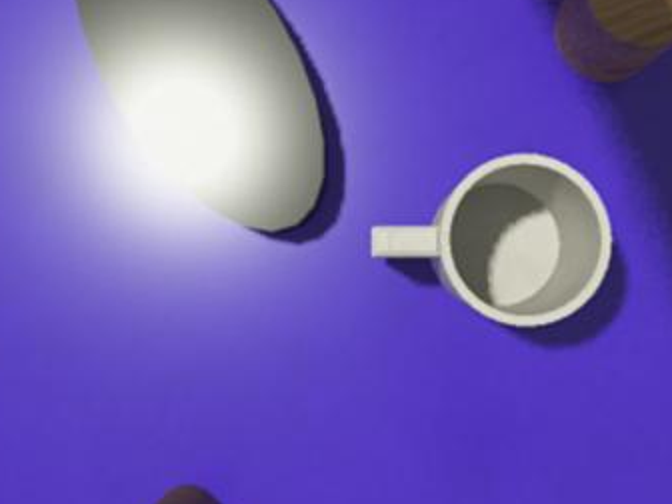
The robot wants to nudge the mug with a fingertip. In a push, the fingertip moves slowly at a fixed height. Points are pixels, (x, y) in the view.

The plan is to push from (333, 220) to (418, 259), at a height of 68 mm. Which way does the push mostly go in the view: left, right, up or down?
right

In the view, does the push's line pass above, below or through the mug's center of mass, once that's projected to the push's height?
Below it

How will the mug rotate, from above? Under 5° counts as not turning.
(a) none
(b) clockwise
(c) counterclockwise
c
